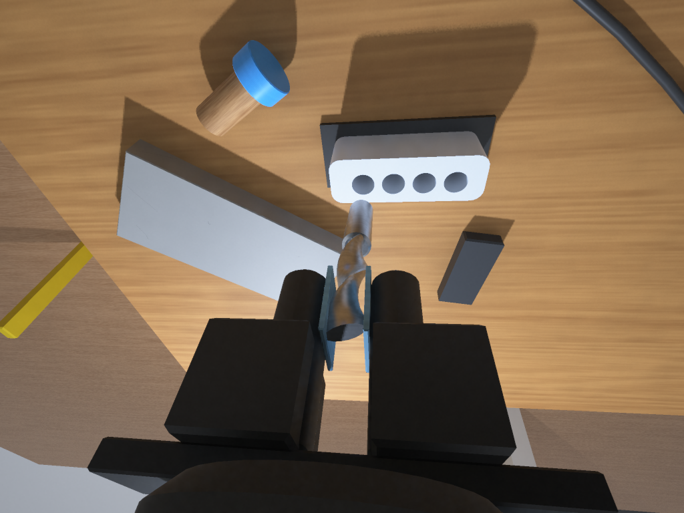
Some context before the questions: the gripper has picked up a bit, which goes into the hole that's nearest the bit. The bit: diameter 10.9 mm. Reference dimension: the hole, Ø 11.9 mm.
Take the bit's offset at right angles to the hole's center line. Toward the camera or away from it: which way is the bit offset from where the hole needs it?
Toward

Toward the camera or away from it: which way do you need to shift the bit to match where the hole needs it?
Away

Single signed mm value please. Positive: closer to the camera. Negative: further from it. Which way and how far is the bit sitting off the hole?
1

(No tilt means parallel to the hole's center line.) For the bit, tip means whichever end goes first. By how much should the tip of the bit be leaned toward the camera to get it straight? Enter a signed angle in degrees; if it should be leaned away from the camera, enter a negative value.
14°

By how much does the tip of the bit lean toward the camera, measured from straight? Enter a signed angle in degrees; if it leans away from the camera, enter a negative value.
-14°

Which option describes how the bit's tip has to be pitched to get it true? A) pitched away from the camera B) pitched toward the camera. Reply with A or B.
B
